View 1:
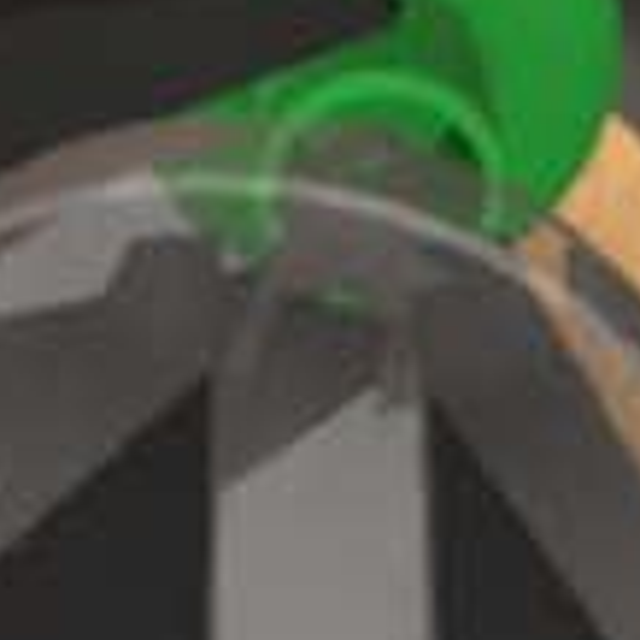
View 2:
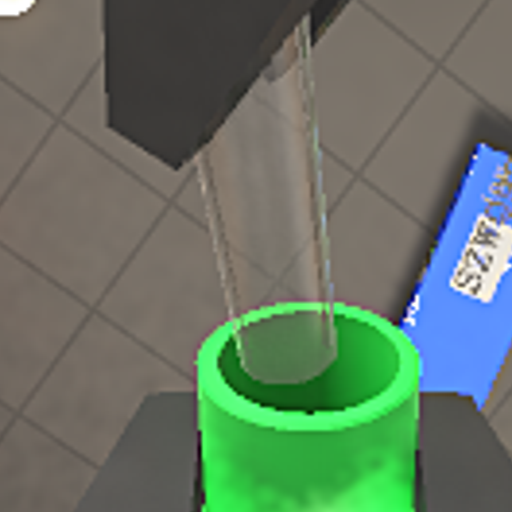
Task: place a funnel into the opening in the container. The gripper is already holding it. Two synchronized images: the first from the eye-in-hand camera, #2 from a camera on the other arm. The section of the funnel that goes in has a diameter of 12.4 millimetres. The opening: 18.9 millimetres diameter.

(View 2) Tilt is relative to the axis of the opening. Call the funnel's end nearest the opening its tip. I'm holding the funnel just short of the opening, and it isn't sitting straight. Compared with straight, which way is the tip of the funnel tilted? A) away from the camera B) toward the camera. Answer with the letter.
A
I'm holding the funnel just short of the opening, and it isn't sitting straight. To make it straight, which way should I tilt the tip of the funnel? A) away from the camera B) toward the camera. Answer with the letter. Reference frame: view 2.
B
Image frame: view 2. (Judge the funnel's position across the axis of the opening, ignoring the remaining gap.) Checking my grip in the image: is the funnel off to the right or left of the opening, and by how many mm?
Left, 2.1 mm
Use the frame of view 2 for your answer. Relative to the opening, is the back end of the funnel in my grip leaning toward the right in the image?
No
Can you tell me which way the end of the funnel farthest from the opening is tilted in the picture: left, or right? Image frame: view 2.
Left
